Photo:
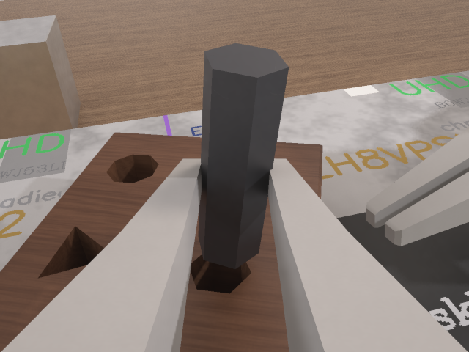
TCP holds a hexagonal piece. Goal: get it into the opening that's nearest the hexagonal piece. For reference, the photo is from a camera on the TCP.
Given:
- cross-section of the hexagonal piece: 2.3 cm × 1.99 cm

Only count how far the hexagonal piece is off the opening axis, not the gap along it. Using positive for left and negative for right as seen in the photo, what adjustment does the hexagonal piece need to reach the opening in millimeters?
+4 mm
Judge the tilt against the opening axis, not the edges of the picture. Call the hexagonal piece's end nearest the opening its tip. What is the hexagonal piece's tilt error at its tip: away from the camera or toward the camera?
The tip is off by 2° away from the camera.
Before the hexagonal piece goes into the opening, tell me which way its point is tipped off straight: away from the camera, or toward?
Away
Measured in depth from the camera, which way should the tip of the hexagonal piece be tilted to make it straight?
Toward the camera
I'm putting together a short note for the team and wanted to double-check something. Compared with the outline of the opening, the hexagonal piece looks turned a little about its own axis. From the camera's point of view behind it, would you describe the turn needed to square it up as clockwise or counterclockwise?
Counterclockwise
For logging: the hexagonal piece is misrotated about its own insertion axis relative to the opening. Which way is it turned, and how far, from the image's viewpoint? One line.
clockwise 6 degrees
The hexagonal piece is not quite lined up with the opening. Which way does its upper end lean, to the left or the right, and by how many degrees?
To the right, 7°
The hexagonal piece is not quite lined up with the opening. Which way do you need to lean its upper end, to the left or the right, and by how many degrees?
To the left, 7°
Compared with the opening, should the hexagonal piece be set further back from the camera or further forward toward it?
Further forward
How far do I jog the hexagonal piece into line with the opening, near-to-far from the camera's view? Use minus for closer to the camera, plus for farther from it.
-4 mm
